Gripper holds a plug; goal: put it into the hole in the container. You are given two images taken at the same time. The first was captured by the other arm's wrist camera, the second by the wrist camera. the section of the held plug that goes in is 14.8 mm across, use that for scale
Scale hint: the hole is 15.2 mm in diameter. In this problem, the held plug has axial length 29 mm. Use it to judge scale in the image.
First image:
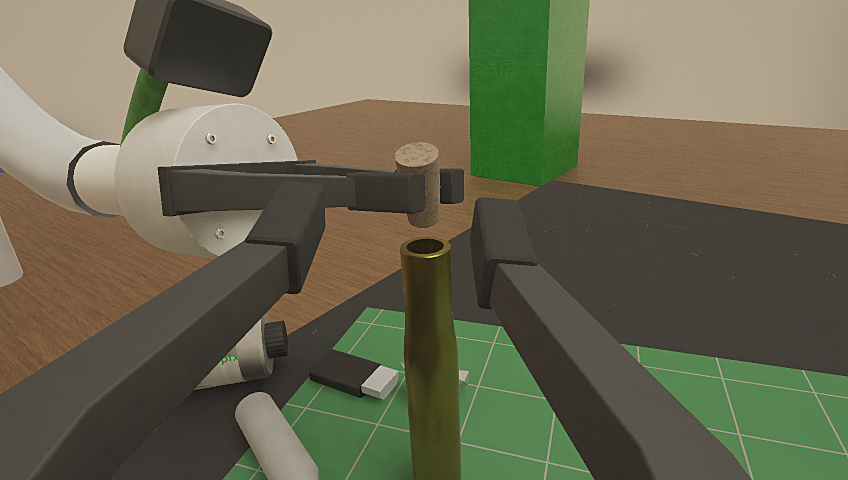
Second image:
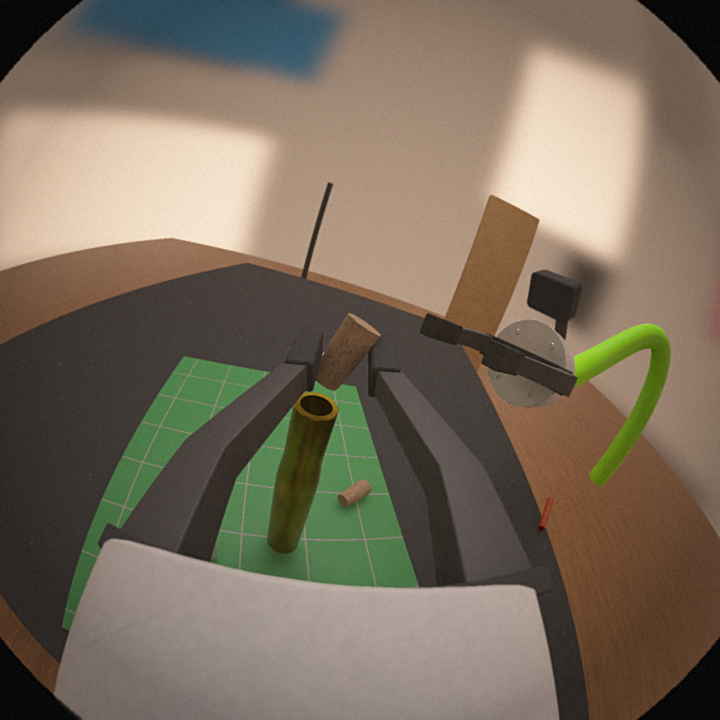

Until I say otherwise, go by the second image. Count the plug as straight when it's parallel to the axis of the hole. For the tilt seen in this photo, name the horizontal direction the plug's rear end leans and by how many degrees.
Right, 17°
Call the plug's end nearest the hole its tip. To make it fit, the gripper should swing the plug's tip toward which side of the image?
Right
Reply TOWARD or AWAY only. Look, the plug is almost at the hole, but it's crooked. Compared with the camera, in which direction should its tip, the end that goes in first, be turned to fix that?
AWAY
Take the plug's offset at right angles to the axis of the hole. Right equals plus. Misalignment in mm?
0.9 mm
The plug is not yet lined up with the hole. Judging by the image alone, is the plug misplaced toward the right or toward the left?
Toward the right
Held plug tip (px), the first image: (423, 217)
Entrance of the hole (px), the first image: (425, 246)
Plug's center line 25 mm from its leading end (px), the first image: (417, 164)
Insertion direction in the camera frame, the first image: [0.05, 0.92, 0.40]
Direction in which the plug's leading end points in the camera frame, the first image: [0.09, 0.73, 0.67]
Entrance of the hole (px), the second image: (316, 405)
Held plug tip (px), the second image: (325, 381)
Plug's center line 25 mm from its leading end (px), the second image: (358, 333)
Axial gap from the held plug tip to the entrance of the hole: 12.8 mm
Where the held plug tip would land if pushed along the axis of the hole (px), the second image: (318, 404)
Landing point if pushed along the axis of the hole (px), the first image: (425, 247)
